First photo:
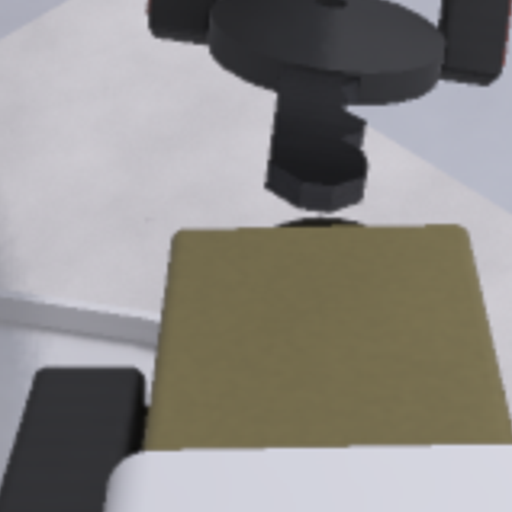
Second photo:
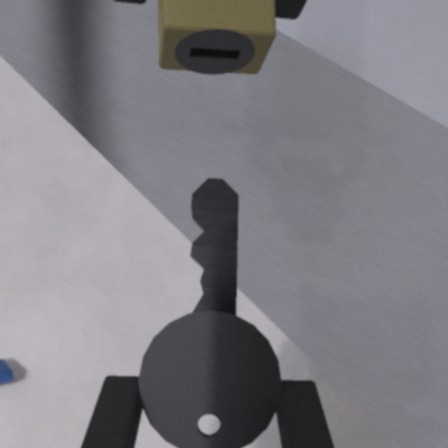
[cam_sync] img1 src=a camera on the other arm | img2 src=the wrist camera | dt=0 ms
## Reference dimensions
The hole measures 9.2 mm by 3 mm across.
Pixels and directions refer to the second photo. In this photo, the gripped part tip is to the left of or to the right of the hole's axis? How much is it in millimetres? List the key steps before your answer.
Tip at (214, 180), hole at (214, 53)
Gap along the axis ≈ 23.0 mm
Pushed straight in, it lands at (211, 63)
Its miss has a component of 3.7 px to the left
Scale that way ≈ 5.32 px/mm
Offset = 3.7 / 5.32 = 0.7 mm
Final answer: 0.7 mm left

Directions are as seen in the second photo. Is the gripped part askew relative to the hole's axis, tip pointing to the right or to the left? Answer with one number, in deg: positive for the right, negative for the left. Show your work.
Tip at (214, 180)
30 mm back along its center line: (211, 342)
If it were straight, that would be at (219, 342)
The difference has a component of 8.9 px to the left
At about 5.58 px/mm, that's 8.9 / 5.58 = 1.6 mm
Its tail end leans asin(1.6 / 30) = 3° that way, so its tip points to the right
Final answer: +3

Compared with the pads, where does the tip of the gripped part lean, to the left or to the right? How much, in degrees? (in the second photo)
0°

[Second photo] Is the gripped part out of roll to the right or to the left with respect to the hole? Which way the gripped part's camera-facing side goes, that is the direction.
Left

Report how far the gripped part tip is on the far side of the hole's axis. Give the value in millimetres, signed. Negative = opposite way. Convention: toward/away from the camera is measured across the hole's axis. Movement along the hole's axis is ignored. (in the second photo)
+3.5

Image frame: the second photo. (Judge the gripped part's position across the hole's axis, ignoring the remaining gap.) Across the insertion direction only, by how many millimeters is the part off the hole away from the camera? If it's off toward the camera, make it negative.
+3.5 mm

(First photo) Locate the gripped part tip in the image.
(315, 197)

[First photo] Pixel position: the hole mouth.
(320, 310)

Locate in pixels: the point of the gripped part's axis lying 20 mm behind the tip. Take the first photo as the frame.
(322, 103)

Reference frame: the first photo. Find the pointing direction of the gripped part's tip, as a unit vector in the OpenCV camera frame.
[-0.03, 0.39, -0.92]

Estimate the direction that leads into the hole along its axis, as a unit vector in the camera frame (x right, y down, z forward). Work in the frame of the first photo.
[0.02, 0.41, -0.91]

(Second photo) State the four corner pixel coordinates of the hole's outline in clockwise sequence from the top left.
(191, 47), (240, 50), (237, 59), (189, 56)

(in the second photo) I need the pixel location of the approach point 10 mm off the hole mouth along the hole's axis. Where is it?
(216, 105)

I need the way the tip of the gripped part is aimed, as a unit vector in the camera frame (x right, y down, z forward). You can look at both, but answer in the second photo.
[0.02, -0.99, 0.11]

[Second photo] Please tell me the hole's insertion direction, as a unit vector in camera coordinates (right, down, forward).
[-0.03, -0.99, 0.12]

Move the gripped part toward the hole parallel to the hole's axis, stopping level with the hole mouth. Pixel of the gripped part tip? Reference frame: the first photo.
(322, 354)

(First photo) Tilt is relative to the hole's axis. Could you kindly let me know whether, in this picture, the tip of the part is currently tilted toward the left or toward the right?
The tip is tilted toward the left.

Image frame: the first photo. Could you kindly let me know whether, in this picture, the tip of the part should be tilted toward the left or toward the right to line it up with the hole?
The tip should be tilted toward the right.
